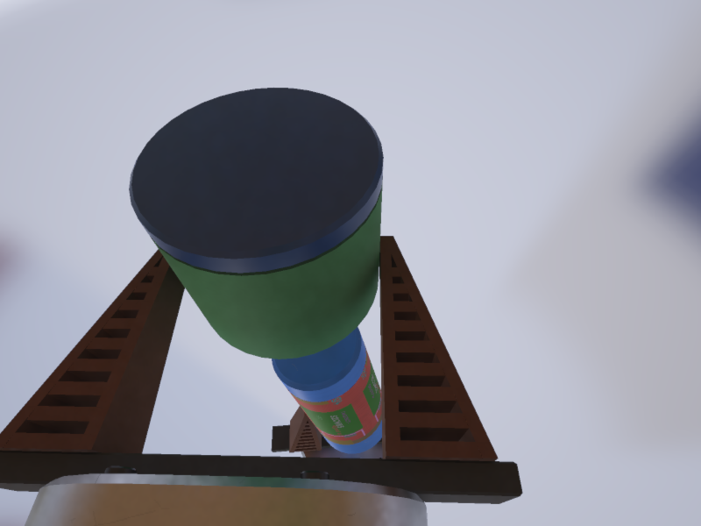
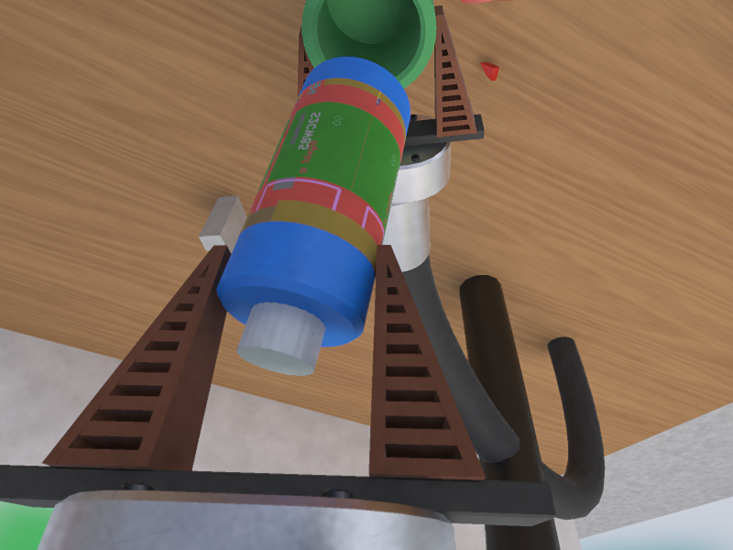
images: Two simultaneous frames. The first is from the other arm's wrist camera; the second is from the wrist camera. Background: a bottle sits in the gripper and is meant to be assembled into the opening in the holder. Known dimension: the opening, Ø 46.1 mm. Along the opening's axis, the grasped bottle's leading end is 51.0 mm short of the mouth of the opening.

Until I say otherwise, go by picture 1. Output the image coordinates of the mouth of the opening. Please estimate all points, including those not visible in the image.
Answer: (290, 276)
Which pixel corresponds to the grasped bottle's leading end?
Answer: (314, 344)
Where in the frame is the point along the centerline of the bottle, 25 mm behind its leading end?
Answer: (328, 370)
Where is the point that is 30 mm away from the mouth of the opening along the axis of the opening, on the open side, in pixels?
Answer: (302, 318)
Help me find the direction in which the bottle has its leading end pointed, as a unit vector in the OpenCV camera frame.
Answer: [-0.21, -0.65, -0.73]
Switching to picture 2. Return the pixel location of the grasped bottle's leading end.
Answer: (356, 105)
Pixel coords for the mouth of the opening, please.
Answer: (368, 36)
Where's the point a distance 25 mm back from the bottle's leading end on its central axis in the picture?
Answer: (341, 153)
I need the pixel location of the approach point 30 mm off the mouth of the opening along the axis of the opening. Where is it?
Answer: (366, 72)
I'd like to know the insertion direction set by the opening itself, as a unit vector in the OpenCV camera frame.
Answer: [0.04, -0.80, 0.59]
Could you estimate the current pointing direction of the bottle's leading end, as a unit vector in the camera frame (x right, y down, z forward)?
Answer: [0.20, -0.85, 0.49]
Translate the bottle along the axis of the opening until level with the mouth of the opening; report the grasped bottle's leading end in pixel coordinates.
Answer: (362, 40)
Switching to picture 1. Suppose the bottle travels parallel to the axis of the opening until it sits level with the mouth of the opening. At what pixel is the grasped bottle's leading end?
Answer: (298, 279)
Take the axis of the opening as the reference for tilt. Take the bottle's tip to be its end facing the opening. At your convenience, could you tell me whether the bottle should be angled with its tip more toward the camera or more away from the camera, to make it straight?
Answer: Toward
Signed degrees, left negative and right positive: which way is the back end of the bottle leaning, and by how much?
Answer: +7.9°
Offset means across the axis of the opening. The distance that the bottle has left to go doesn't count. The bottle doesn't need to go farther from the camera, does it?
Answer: Yes, it does.
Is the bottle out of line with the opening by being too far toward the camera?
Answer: Yes
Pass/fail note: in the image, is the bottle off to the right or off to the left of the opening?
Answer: Off to the right
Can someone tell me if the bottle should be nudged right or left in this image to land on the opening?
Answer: It should be nudged left.
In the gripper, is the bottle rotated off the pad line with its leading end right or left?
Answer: left
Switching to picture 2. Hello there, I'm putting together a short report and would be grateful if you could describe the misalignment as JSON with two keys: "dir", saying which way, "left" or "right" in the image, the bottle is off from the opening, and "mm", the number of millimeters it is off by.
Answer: {"dir": "left", "mm": 2.4}
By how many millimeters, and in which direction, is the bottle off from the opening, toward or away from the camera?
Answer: 2.0 mm away from the camera
